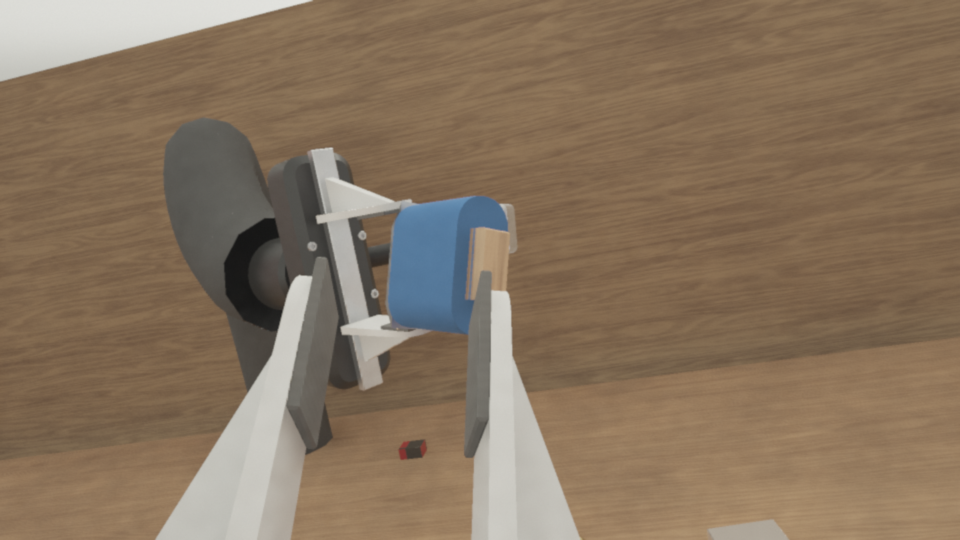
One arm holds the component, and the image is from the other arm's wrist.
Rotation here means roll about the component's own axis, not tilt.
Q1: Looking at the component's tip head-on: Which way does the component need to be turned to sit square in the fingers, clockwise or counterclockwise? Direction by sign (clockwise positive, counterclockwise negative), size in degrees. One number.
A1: -19

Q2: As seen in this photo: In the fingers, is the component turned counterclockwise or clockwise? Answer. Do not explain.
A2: clockwise

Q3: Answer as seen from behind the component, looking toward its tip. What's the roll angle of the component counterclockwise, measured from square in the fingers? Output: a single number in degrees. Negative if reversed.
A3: 19

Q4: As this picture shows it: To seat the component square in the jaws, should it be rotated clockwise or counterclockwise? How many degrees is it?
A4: 19 deg counterclockwise
